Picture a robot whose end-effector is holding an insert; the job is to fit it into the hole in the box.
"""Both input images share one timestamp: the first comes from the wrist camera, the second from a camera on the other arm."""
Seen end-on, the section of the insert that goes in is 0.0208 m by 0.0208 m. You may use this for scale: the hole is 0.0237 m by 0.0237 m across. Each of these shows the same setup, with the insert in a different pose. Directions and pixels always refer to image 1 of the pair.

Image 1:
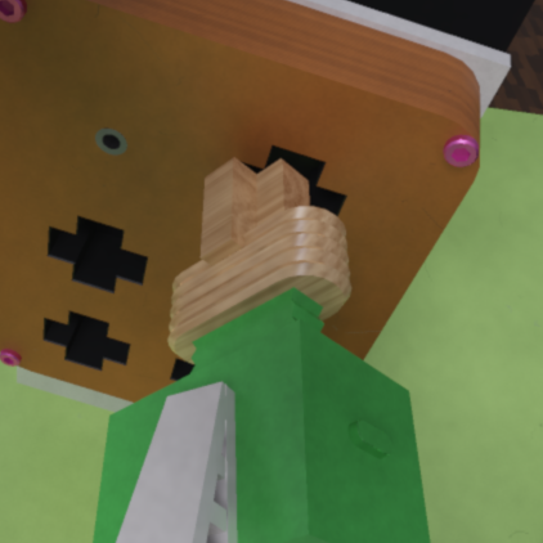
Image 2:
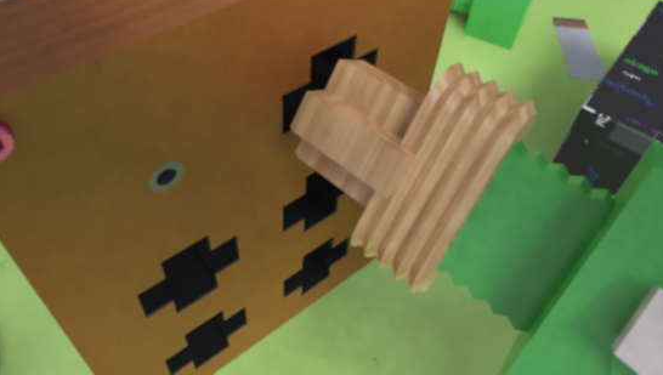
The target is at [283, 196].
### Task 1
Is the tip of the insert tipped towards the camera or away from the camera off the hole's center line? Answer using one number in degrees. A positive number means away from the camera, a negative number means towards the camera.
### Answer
-2
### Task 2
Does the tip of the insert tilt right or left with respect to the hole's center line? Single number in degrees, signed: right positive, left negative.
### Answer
-12

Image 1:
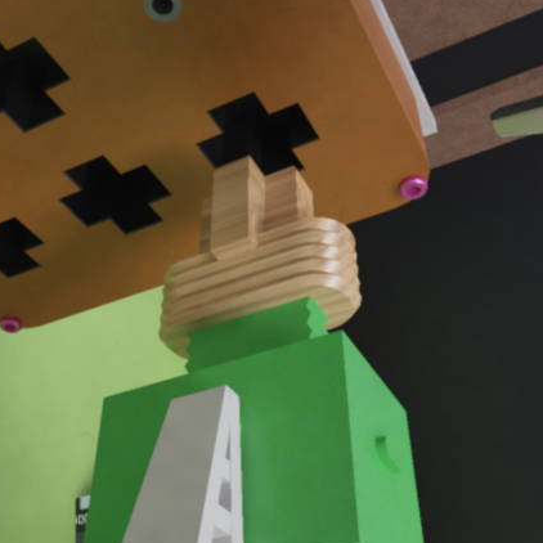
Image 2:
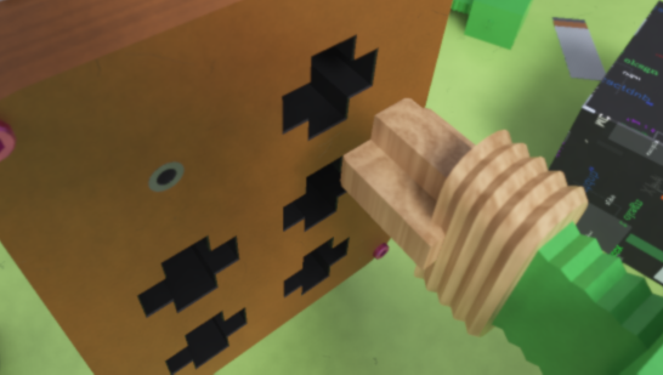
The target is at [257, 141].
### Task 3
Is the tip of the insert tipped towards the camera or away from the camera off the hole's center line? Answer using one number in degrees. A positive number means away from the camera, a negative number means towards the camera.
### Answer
0
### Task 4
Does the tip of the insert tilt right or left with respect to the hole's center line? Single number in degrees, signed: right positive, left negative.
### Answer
0

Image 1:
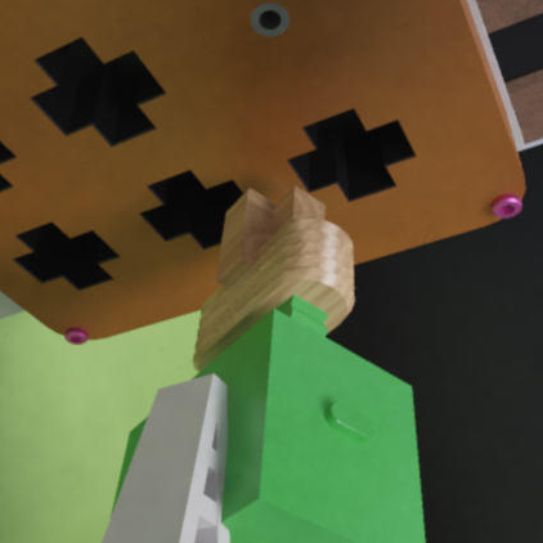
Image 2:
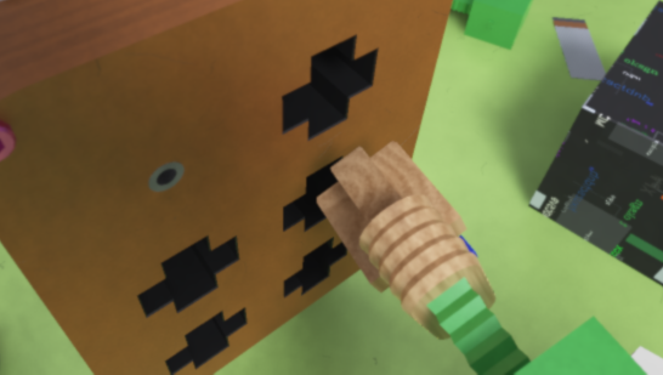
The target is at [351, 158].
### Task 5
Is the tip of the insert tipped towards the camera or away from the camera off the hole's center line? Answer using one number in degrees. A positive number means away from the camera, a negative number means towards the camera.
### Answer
8
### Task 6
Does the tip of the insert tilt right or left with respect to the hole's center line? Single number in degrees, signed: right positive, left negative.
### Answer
3

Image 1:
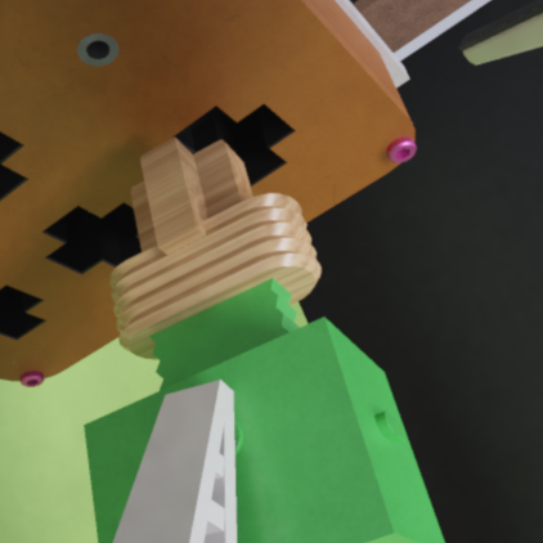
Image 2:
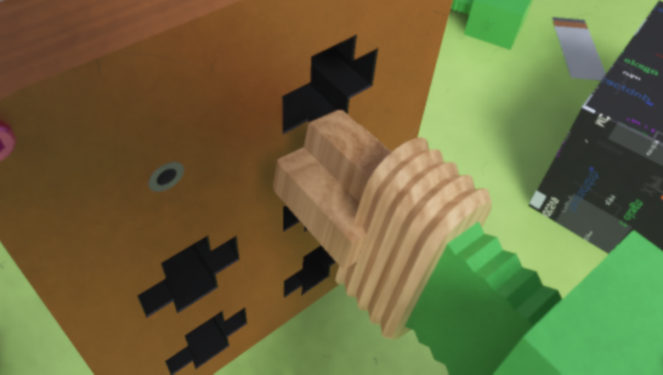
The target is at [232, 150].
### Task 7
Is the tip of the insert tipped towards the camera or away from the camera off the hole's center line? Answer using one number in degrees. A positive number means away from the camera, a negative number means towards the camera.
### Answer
-1
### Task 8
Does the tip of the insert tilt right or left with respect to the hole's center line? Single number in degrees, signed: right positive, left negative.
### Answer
-1

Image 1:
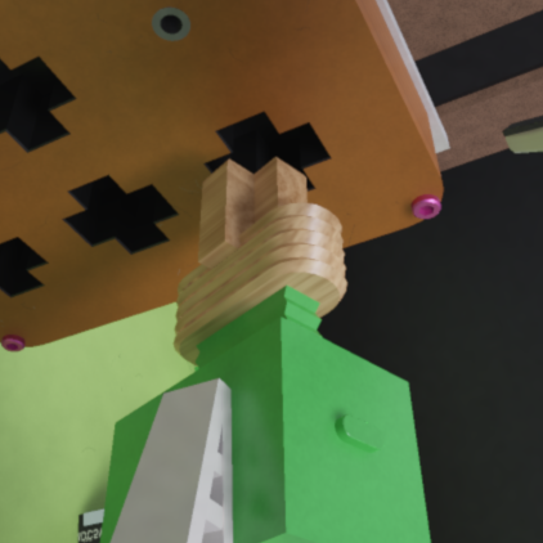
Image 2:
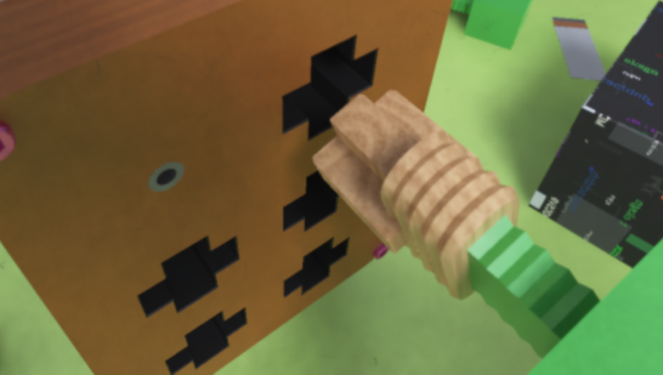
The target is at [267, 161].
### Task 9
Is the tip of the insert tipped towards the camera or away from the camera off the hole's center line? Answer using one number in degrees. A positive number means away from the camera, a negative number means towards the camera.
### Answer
0
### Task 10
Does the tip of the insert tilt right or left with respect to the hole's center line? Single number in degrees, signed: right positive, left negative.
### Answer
0
